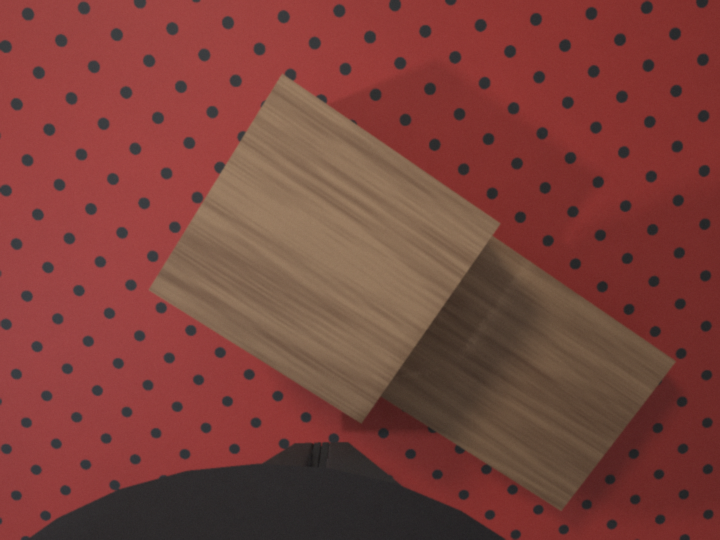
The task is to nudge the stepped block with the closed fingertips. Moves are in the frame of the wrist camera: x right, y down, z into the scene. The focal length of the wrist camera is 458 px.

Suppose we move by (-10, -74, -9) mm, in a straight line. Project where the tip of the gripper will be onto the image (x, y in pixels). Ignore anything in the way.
(279, 176)

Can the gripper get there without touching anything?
No
